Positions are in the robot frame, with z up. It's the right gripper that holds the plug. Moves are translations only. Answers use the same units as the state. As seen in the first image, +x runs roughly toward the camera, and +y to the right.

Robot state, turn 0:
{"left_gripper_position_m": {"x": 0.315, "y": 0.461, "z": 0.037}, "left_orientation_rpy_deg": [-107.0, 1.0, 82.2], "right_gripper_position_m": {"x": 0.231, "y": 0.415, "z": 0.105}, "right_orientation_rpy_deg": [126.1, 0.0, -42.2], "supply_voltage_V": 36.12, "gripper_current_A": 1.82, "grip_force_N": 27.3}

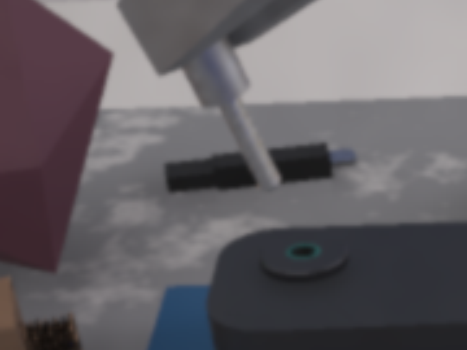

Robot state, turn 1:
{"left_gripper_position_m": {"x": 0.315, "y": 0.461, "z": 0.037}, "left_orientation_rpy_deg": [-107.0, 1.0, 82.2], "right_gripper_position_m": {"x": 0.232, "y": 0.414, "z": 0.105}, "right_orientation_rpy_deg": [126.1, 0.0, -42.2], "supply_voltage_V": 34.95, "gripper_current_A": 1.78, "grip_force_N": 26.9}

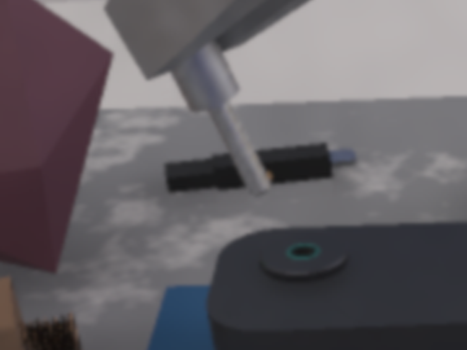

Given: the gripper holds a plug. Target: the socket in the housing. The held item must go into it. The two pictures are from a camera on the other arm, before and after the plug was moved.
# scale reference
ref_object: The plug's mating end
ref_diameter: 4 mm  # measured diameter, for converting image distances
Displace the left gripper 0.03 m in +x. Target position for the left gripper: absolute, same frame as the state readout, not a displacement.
{"x": 0.345, "y": 0.461, "z": 0.037}
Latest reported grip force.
26.9 N
